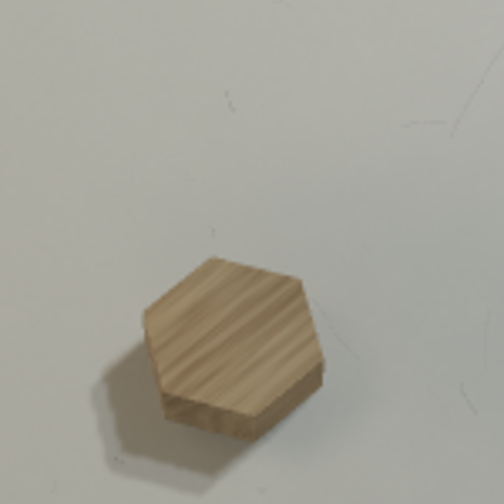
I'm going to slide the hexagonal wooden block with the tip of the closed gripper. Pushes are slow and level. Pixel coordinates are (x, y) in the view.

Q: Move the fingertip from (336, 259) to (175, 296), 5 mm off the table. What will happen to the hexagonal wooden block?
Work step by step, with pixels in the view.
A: In the view, it goes mostly left.
The center of mass is at (233, 349).
The push's line passes above the center of mass.
Pushing left, above the center of mass, turns it counterclockwise.
Answer: It slides, and turns counterclockwise by about 55° (seen from above).
